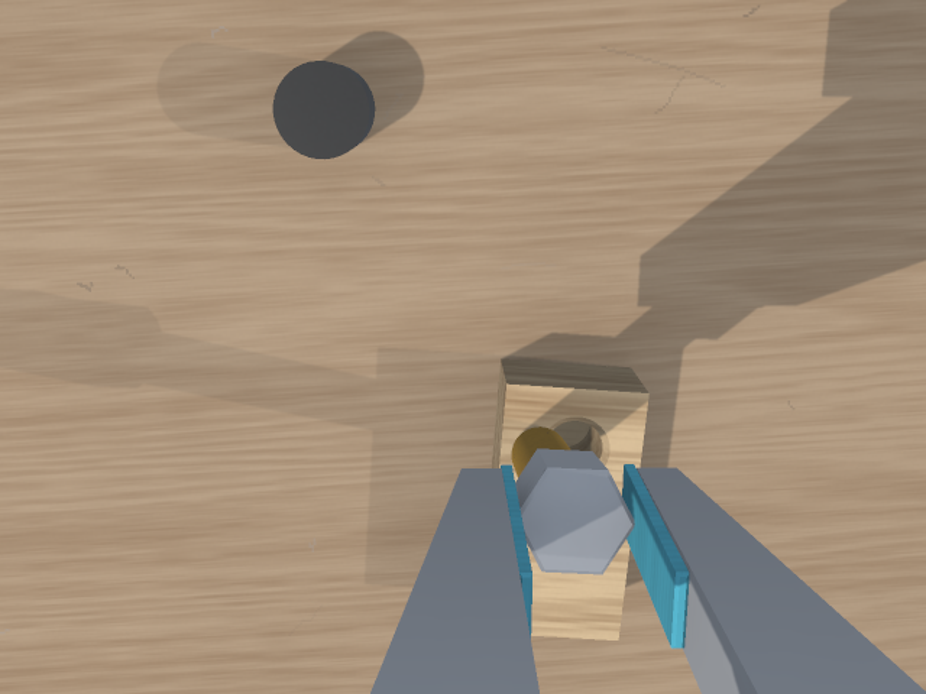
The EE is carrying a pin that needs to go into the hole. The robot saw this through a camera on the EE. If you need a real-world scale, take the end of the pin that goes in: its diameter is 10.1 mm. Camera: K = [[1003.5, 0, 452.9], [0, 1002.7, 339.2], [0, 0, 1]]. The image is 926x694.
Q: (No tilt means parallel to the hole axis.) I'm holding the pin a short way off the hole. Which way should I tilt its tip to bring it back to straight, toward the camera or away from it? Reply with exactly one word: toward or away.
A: toward
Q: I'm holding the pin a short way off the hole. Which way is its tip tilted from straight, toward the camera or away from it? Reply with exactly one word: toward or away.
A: away
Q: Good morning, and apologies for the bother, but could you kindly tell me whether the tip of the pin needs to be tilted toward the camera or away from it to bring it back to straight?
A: Toward
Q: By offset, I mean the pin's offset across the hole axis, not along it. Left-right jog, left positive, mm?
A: -6.3 mm
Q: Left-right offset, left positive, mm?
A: 6.3 mm
